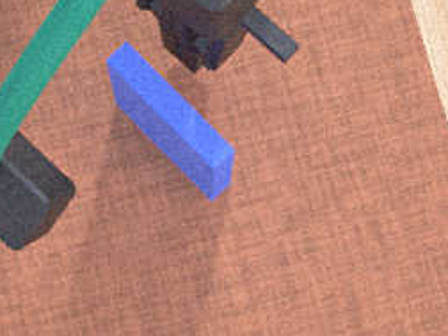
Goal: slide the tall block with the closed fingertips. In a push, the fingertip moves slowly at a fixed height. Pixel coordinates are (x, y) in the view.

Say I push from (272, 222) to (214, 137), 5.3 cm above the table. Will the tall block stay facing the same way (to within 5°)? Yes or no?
No
